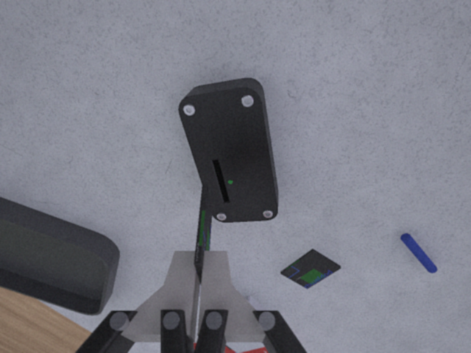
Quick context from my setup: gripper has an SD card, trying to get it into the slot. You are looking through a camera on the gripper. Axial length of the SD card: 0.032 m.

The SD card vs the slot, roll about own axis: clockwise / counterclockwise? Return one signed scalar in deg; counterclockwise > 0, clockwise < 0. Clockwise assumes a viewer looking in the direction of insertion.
-12.4

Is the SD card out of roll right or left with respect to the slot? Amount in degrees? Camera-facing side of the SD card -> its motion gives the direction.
Right, 12.4°

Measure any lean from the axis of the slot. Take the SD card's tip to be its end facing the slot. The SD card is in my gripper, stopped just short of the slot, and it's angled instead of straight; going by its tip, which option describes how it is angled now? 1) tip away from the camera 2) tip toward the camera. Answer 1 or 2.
2

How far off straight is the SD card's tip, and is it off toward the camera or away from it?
14.0°, toward the camera

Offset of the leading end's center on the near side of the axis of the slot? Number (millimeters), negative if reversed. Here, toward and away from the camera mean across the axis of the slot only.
4.0

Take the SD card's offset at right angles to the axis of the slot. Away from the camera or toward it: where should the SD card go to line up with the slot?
Away from it

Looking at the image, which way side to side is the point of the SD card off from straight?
Left

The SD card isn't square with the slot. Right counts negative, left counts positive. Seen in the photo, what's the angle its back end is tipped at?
-12.3°

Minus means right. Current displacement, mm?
3.0 mm

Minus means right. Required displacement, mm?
-3.0 mm
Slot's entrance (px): (220, 182)
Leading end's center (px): (207, 200)
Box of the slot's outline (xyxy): [211, 160, 229, 202]
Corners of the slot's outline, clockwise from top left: (211, 161), (217, 160), (229, 202), (223, 202)
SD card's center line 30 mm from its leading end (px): (201, 271)
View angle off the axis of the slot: 37.0°
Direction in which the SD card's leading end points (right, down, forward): [0.00, -0.78, 0.63]
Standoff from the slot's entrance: 20.5 mm
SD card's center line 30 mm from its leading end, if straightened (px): (186, 257)
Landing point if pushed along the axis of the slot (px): (217, 174)
